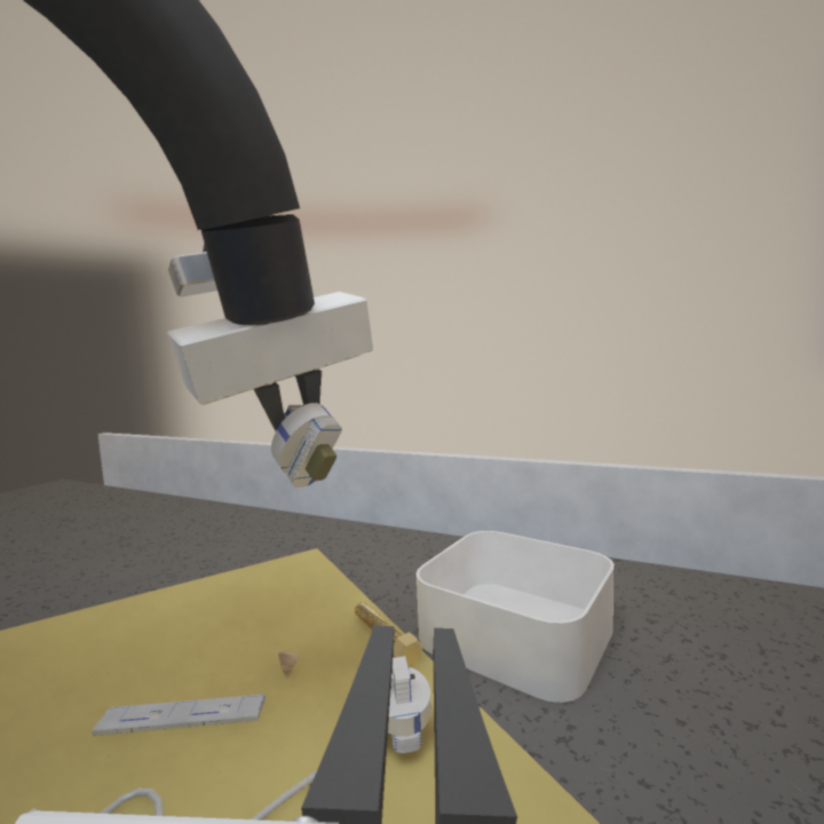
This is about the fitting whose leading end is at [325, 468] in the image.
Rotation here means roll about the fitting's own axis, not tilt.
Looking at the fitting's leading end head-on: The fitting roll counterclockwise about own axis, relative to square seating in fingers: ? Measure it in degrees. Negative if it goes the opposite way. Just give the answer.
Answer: -26

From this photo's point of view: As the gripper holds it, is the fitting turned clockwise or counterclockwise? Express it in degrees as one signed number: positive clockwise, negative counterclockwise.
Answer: +26

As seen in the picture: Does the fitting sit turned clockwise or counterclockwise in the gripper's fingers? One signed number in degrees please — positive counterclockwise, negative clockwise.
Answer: -26
